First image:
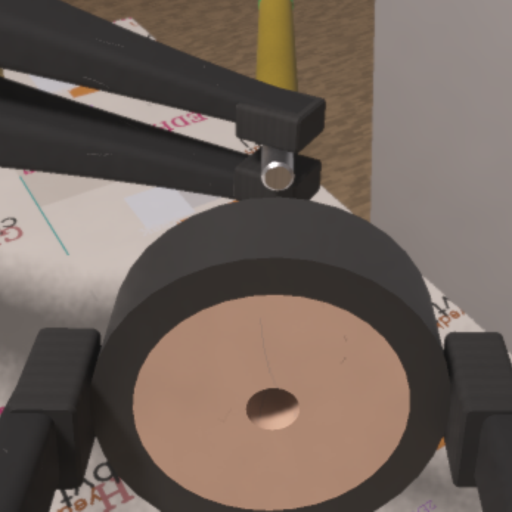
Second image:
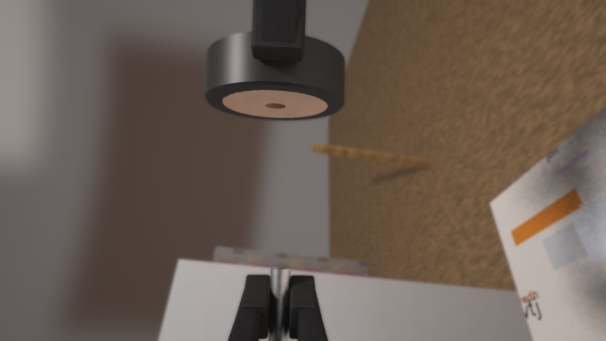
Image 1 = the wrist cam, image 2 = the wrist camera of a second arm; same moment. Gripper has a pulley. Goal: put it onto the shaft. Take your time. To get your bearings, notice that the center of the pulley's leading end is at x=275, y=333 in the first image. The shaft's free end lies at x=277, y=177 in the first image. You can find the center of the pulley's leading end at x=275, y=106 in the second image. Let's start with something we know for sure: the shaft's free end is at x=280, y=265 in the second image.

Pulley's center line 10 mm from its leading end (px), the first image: x=273, y=383
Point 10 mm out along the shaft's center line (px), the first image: x=278, y=204
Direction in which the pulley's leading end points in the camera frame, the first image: [-0.06, -0.39, 0.92]
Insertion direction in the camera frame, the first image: [-0.08, -0.39, 0.92]
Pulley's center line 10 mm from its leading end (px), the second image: x=276, y=76
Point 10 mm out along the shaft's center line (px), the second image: x=281, y=233
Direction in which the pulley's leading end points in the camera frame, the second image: [-0.03, 1.00, -0.08]
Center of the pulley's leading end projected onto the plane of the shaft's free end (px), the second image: x=269, y=265
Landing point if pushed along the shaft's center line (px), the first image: x=274, y=162
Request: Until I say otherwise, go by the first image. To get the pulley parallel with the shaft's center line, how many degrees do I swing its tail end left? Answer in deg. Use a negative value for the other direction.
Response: -1
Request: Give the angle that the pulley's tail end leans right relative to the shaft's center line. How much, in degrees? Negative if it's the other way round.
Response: -1
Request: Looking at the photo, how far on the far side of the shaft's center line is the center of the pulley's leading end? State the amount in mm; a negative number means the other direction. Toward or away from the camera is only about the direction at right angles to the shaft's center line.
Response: -3.5
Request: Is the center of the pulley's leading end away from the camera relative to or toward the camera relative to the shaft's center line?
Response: Toward
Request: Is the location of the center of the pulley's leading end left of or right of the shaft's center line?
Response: Left
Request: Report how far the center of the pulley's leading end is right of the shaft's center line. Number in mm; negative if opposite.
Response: -0.6
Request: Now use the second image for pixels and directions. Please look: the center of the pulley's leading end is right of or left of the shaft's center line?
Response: Left
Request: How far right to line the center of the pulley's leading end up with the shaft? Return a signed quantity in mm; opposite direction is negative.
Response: +3.4
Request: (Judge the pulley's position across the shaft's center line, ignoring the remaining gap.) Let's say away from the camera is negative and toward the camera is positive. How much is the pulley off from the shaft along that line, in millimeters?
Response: +0.7 mm
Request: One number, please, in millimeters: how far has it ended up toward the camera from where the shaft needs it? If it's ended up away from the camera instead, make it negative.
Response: +0.7 mm
